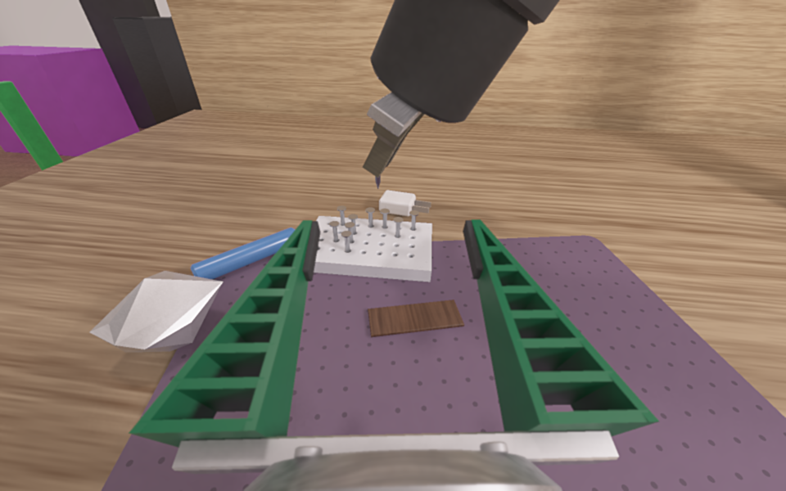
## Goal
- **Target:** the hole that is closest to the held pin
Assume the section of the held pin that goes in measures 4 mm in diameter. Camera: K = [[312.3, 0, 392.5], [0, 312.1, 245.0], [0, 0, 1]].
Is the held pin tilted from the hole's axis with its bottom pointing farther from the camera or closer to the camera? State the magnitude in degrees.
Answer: Can't tell exactly from this view: probably between 26 degrees closer and 15 degrees farther. I'd look again from closer, or from another side.
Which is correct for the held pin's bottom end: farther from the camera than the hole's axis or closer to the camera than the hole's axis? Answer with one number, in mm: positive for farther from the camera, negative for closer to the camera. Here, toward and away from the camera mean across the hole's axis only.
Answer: 0.0
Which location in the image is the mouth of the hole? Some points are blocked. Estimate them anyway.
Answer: (379, 253)
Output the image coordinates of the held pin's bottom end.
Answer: (378, 189)
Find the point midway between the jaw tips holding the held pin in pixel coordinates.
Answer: (377, 164)
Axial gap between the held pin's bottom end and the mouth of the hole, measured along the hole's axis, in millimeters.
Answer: 60.2 mm
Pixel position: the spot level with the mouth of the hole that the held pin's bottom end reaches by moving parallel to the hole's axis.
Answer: (378, 253)
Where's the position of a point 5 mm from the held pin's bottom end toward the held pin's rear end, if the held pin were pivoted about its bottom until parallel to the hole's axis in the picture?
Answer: (377, 182)
